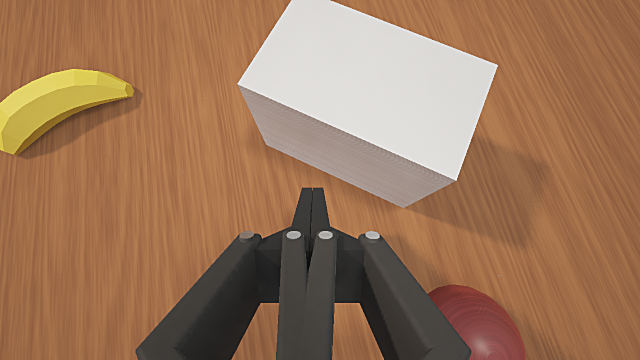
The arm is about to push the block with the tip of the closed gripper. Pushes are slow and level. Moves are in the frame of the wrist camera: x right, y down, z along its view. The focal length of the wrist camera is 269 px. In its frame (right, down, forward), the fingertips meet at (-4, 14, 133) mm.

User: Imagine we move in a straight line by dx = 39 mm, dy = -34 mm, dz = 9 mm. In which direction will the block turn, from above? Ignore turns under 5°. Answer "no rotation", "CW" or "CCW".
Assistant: CCW

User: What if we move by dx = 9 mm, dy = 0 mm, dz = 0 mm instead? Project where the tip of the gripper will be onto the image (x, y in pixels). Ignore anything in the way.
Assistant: (330, 207)

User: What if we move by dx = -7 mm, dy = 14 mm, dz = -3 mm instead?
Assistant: (297, 237)

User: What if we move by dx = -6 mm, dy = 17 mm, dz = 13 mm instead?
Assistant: (301, 236)
